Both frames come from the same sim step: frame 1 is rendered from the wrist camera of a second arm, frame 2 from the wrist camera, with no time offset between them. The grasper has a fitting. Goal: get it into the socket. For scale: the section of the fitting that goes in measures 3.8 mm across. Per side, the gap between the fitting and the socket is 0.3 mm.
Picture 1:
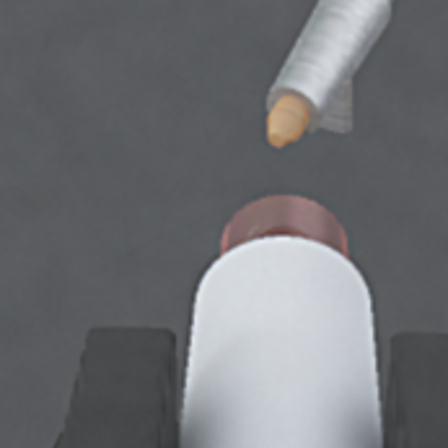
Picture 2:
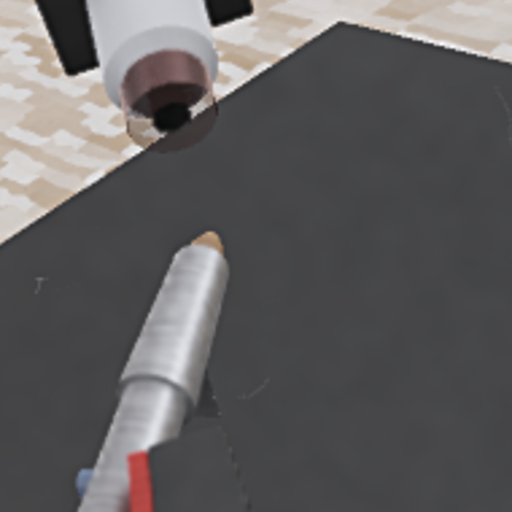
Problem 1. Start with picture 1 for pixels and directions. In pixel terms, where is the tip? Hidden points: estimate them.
[276, 140]

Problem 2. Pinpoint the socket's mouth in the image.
[284, 249]

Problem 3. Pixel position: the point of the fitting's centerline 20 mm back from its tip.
[345, 24]

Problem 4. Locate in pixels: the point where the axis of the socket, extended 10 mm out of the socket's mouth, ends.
[285, 178]

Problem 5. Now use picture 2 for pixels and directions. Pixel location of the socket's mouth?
[172, 118]

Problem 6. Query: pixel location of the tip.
[211, 238]

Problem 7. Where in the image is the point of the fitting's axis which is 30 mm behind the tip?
[140, 445]

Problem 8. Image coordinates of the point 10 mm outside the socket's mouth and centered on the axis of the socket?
[187, 182]

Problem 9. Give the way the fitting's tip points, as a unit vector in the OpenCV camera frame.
[0.27, -0.81, 0.52]

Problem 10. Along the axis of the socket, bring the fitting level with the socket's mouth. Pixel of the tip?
[182, 121]

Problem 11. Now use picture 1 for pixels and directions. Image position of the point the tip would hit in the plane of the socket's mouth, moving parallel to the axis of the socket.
[272, 258]

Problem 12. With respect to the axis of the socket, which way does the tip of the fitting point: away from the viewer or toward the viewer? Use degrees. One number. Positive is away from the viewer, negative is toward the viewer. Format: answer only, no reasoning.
12

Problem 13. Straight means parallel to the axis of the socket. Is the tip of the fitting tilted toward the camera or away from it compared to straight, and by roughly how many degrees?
Away from the camera, 12°

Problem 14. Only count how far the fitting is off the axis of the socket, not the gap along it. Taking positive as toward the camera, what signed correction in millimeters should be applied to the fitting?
+1.0 mm

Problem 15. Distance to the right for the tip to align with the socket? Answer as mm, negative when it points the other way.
1.0

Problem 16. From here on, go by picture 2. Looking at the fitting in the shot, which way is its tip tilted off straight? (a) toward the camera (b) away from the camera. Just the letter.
b

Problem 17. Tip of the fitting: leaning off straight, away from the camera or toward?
Away
